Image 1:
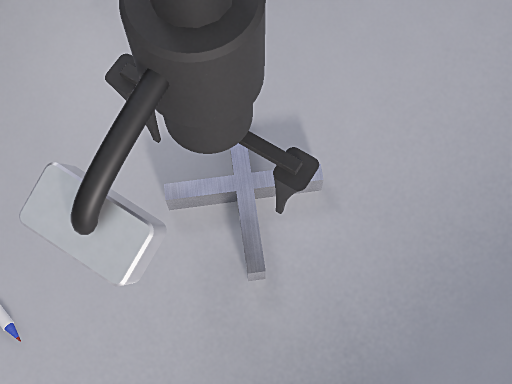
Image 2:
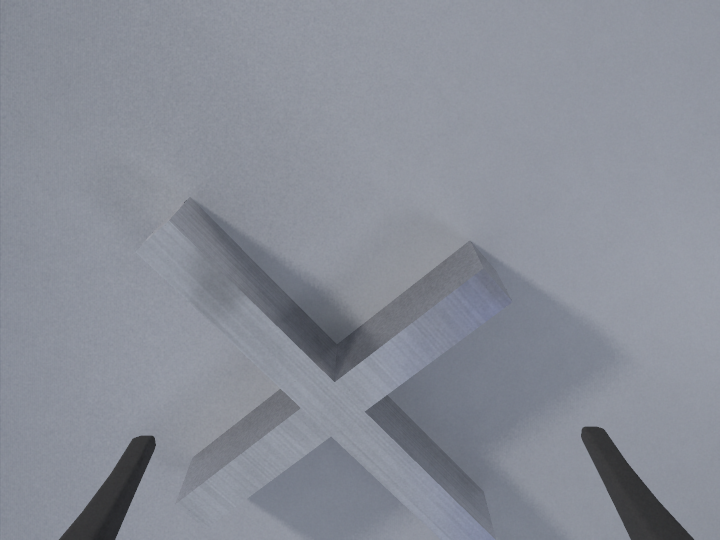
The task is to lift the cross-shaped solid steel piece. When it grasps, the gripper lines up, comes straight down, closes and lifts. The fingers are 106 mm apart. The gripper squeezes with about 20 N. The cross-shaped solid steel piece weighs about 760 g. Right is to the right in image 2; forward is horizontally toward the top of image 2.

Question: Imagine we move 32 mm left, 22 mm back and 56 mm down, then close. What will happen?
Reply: It's held firmly, and lifts cleanly.

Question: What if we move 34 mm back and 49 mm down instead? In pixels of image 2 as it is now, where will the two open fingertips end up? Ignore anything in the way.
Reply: [208, 435] and [523, 429]

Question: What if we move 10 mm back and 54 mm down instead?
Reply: [205, 366] and [526, 360]

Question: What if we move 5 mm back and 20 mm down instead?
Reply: [177, 414] and [556, 406]

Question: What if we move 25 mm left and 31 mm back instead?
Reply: [74, 539] and [472, 531]
